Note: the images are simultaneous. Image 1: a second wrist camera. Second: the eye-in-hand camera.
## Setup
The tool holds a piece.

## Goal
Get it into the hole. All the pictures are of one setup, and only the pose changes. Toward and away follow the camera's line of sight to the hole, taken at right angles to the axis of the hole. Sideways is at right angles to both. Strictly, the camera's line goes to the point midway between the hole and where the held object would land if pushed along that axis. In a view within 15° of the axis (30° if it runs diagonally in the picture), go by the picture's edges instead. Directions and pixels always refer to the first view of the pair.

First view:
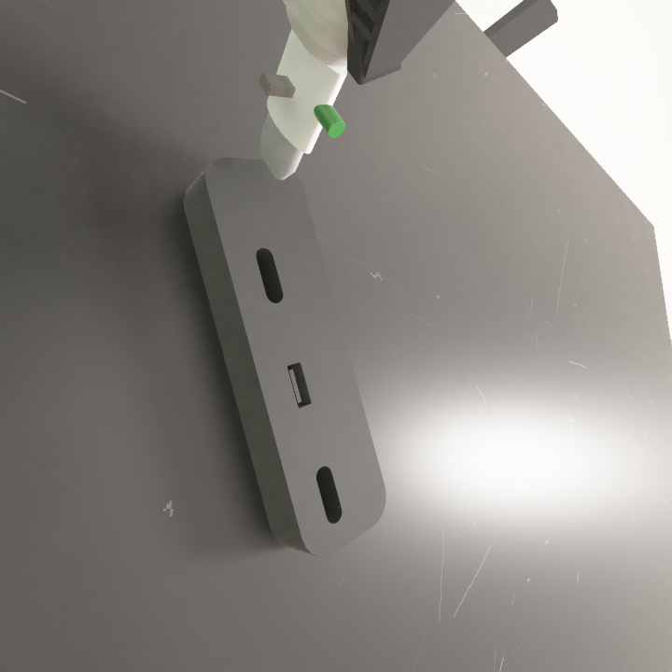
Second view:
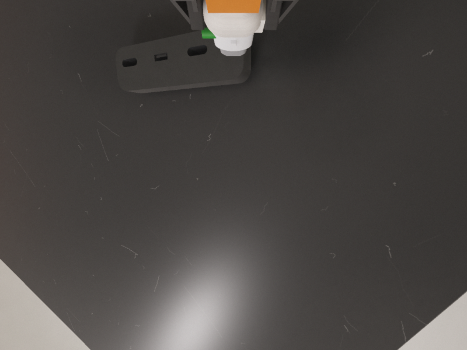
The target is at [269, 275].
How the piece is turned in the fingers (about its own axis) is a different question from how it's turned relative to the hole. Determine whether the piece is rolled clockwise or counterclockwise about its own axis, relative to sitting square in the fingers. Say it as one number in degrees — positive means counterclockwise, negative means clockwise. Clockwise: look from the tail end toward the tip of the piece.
0

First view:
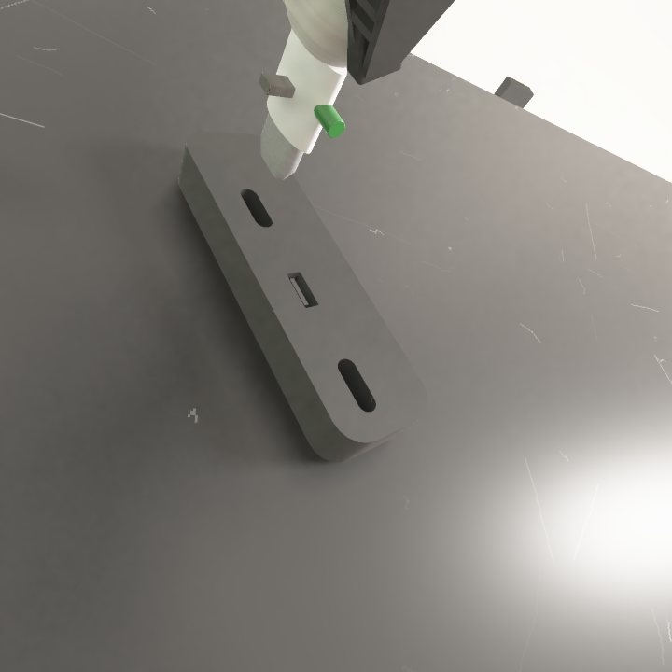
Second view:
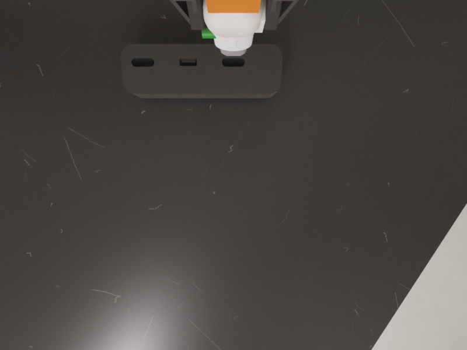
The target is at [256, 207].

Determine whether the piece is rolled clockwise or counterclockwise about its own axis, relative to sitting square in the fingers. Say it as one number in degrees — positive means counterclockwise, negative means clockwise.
0

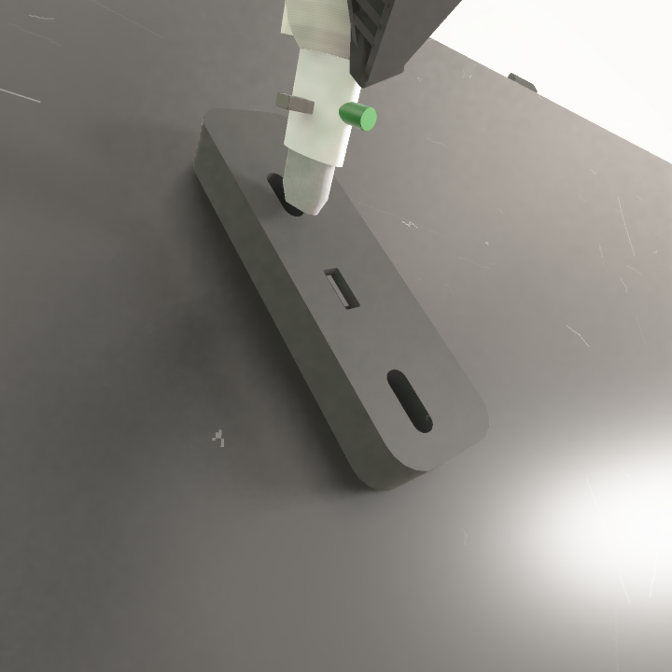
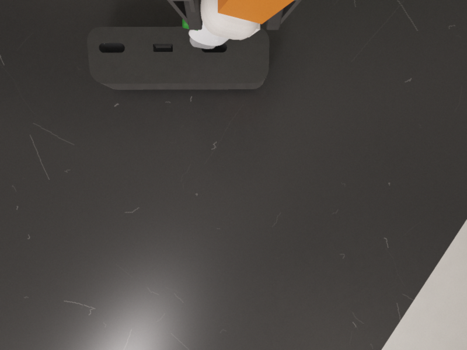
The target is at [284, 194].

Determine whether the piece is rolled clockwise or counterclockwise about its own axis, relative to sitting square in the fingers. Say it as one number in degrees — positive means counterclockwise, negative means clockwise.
-1

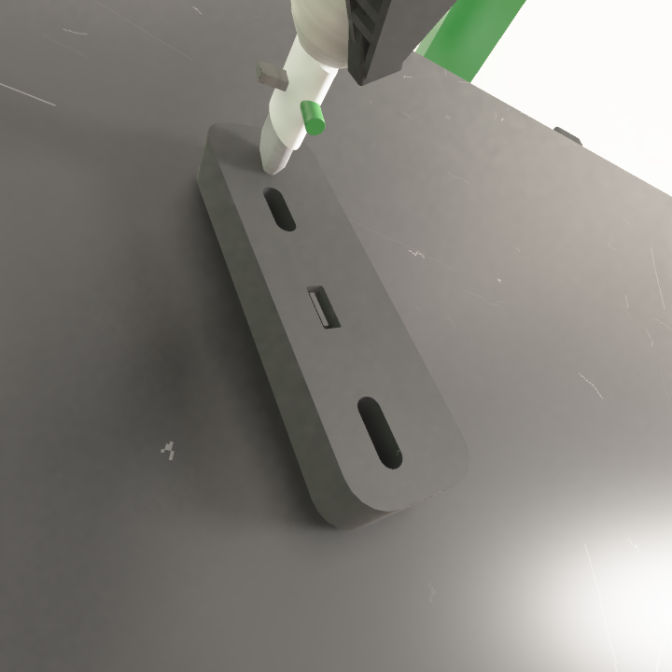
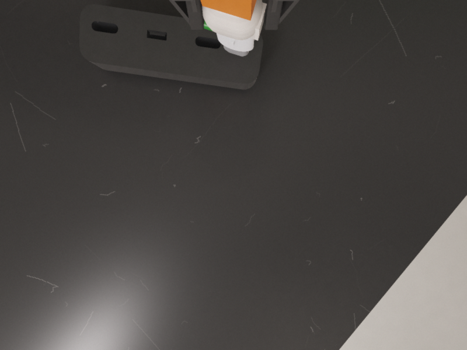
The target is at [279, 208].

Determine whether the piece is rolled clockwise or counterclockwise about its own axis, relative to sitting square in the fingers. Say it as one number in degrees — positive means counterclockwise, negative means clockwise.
-17

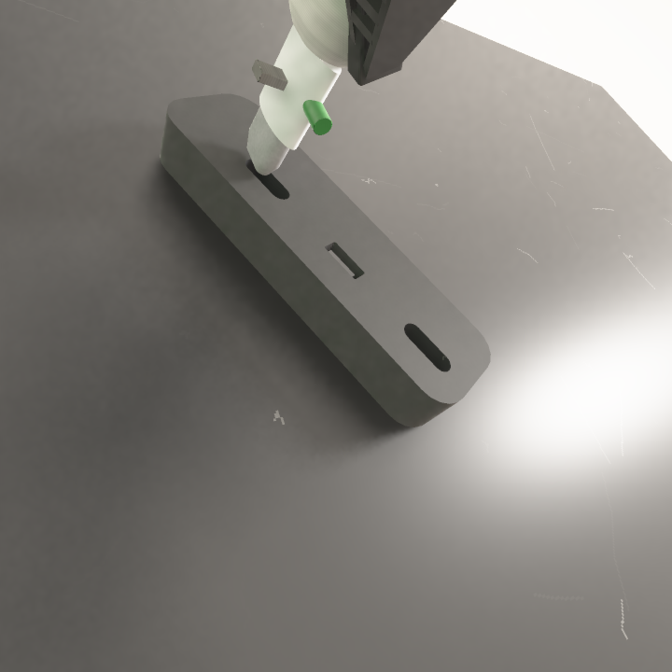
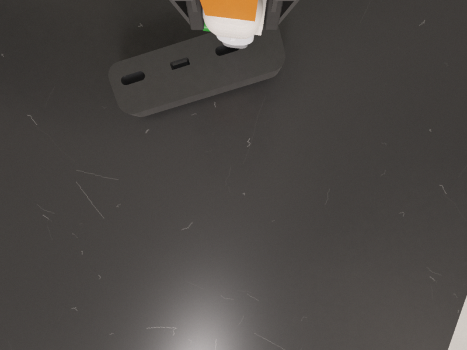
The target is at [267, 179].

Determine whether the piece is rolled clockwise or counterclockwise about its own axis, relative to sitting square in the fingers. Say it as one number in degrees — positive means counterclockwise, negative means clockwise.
-7

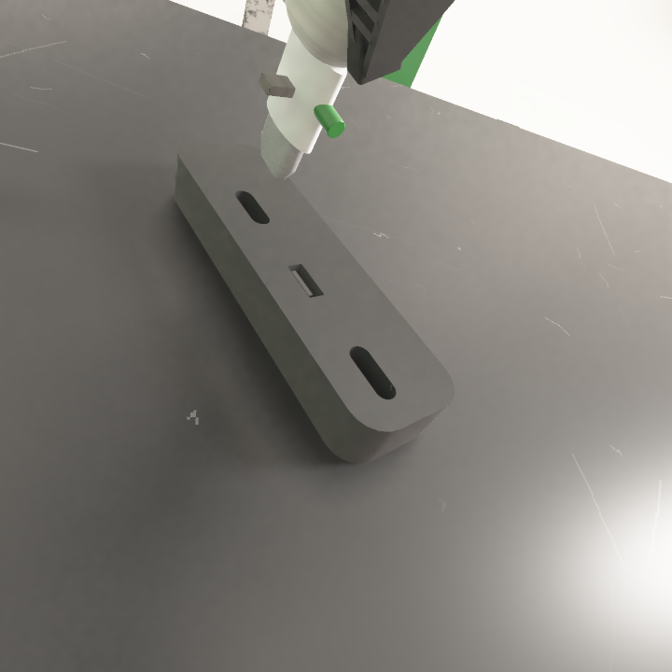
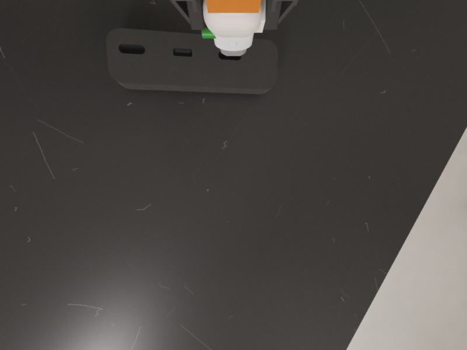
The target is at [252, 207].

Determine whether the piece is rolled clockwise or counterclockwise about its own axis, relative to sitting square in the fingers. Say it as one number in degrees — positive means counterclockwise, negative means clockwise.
0
